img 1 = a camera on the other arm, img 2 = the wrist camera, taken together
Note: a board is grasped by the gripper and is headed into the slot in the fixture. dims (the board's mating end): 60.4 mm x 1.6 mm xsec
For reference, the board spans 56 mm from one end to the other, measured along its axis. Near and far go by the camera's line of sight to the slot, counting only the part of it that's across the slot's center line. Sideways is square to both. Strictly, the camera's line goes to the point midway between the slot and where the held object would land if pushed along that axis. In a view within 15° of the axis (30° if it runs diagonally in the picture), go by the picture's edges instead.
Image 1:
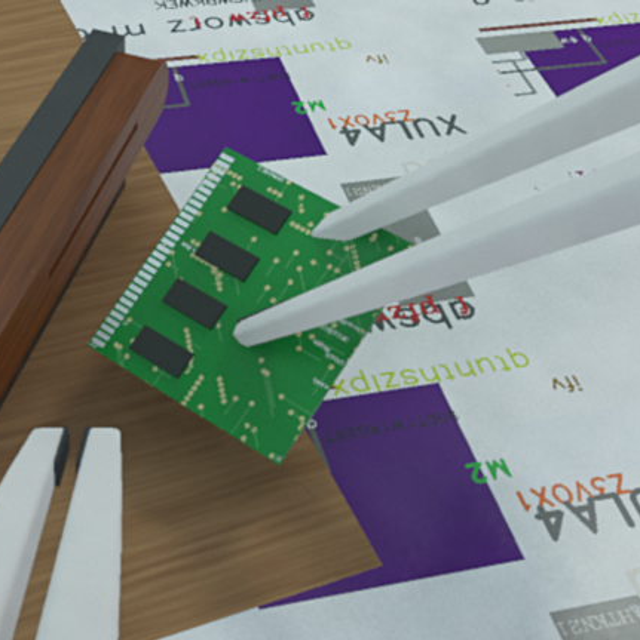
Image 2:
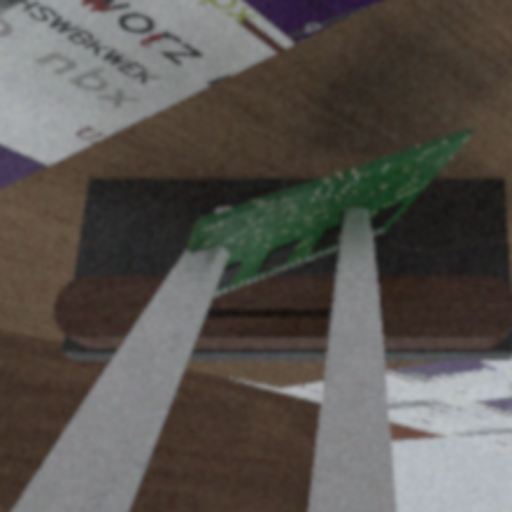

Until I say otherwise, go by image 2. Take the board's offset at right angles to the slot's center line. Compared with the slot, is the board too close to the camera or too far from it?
Too far
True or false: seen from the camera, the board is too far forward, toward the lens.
False
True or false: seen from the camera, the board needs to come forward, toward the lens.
True
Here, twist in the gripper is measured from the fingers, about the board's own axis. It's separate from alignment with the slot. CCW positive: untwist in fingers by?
-27.7°
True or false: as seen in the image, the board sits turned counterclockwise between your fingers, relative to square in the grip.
True
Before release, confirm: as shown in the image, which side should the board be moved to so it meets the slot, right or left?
Left
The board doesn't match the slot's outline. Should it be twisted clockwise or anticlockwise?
clockwise
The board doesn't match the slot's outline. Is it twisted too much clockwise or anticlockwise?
anticlockwise
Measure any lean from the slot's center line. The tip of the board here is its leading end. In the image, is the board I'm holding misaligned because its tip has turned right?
No
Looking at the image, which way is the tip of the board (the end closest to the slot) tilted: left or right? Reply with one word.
left
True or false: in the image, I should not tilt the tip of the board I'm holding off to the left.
True
